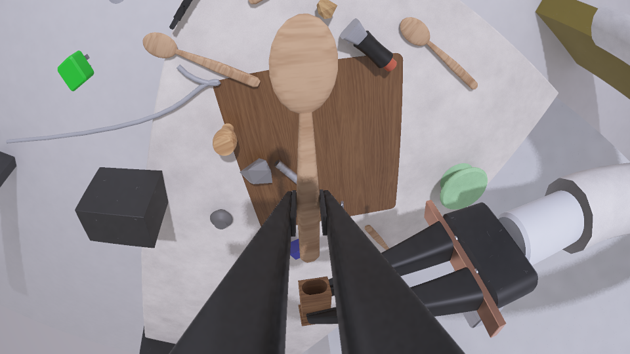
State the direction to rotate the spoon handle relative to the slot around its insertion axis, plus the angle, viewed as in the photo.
clockwise, 5.7°

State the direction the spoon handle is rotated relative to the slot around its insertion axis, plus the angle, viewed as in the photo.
counterclockwise, 5.7°

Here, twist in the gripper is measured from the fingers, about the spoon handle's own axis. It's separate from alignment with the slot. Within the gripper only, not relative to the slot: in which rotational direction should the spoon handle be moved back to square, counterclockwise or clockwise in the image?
Clockwise

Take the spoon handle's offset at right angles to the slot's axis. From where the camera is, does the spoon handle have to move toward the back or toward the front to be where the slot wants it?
front

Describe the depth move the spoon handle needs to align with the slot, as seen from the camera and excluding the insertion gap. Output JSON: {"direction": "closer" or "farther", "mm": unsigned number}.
{"direction": "closer", "mm": 7}

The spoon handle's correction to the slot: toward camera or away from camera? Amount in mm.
Toward camera, 7 mm.

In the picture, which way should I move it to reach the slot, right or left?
right

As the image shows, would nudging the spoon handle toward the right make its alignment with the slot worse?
No

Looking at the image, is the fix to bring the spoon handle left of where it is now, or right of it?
The fix is to bring it right.
